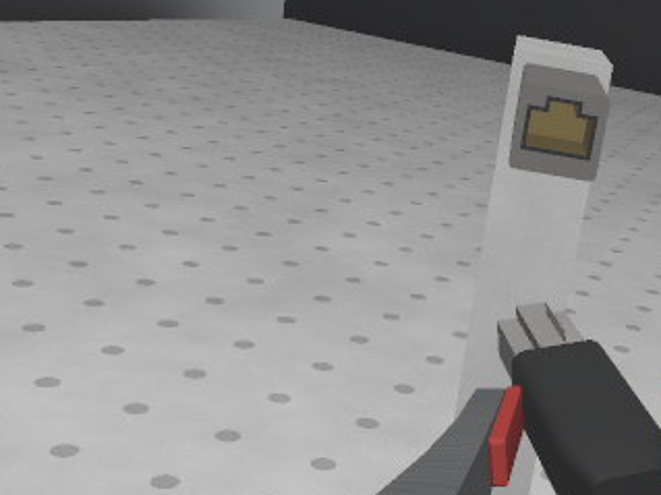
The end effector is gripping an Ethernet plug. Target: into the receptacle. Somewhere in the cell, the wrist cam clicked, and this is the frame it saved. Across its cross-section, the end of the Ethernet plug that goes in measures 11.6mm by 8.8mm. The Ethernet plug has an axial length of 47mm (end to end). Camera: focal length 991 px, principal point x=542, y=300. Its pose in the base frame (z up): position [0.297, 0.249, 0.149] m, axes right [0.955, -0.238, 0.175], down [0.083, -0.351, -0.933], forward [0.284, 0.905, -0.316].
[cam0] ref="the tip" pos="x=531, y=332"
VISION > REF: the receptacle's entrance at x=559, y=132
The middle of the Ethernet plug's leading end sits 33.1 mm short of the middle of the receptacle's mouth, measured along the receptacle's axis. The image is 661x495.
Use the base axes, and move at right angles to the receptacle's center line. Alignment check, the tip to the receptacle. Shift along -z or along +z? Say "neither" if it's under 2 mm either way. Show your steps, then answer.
Move right ≈ 5.2 mm, along [0.96, -0.23, 0.18]
Move down in the image ≈ -28.1 mm, along [0.17, -0.04, -0.98]
z: 5.2 × 0.18 + -28.1 × -0.98 = 28.5 mm
So: +z

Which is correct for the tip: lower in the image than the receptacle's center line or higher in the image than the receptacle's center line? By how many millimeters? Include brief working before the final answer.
Tip at x=531, y=332, receptacle at x=559, y=132
Gap along the axis ≈ 33.1 mm
Pushed straight in, it lands at x=532, y=274
Its miss has a component of 141.1 px down in the image
Scale that way ≈ 5.02 px/mm
Offset = 141.1 / 5.02 = 28.1 mm
So: 28.1 mm lower

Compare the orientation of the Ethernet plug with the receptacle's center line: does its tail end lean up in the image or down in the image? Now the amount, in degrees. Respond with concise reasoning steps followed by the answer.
Tip at x=531, y=332
30 mm back along its center line: x=587, y=426
If it were straight, that would be at x=530, y=408
The difference has a component of 22.1 px down in the image
At about 6.48 px/mm, that's 22.1 / 6.48 = 3.4 mm
Its tail end leans asin(3.4 / 30) = 7° that way, so its tip points up in the image
So: 7 degrees down

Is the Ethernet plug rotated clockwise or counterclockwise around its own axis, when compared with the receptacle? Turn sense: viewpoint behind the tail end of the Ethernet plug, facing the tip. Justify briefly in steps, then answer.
Across its tip, its midline runs from x=497, y=338 to x=564, y=327
Matched to the receptacle, that would run from x=498, y=331 to x=563, y=334
So it's rolled about 13° counterclockwise
So: counterclockwise

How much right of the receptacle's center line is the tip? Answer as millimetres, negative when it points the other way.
-5.2

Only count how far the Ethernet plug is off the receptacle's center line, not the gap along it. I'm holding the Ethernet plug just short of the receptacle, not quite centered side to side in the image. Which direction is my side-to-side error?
Leftward.

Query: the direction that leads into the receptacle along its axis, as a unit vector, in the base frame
[0.24, 0.97, 0.00]

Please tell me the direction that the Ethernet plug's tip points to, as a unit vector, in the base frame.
[-0.05, 1.00, 0.07]

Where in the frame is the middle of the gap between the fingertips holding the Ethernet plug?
x=593, y=407

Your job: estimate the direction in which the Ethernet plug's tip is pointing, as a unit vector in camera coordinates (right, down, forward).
[-0.27, -0.42, 0.87]
